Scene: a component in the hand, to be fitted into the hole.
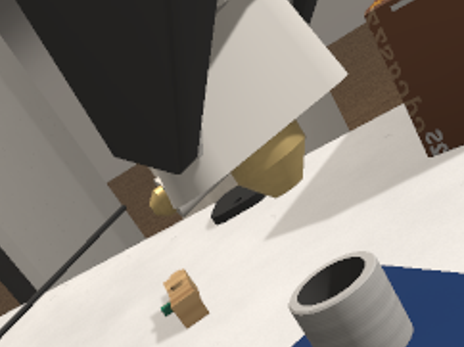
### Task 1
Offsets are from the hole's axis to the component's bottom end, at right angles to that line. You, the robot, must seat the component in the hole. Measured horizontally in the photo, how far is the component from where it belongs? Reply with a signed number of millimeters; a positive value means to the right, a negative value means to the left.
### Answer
+1.8 mm

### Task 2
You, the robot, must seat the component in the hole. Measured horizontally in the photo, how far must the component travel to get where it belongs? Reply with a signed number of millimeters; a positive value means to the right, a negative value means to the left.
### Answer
-1.8 mm

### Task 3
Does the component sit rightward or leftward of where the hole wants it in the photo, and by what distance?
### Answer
Rightward, 1.8 mm

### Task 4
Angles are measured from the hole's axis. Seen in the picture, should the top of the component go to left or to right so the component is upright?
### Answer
right

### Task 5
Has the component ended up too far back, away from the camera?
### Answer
Yes

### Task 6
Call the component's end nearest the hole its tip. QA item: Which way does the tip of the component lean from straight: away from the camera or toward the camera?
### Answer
The tip leans 7° toward the camera.

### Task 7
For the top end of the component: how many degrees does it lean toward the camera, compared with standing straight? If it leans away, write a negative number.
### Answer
-7°

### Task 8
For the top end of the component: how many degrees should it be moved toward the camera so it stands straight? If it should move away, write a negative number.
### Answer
+7°
